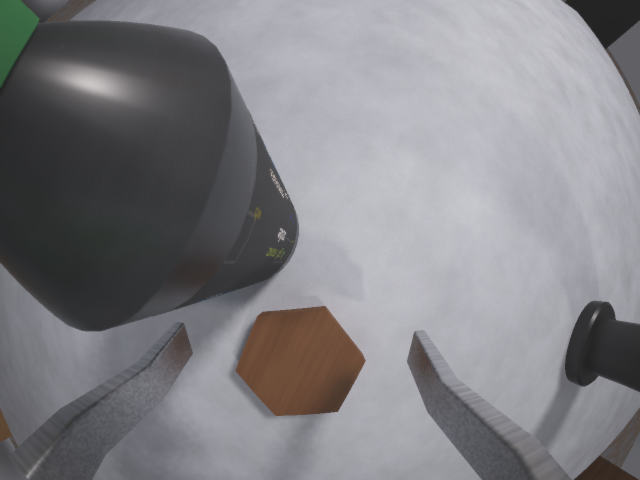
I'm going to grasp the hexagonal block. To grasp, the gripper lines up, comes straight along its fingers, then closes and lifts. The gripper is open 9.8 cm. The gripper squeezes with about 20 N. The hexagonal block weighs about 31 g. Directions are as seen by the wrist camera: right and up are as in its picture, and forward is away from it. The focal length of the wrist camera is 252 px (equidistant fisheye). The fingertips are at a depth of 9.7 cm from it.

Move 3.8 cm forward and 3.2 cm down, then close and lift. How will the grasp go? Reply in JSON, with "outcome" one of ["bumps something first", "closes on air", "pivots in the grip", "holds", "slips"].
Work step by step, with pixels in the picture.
Open fingertips: (223, 363) and (383, 369)
Their height above the table: 0.8 cm
Way in: clear.
The fingers overlap it by 0.9 cm from their tips.
Width at the pads: 7.5 cm
Once gripped, the pads press on it about 10° from head-on.
Weight: about 31 g
Center of mass: (299, 364)
The pads can hold that.
Answer: {"outcome": "holds"}
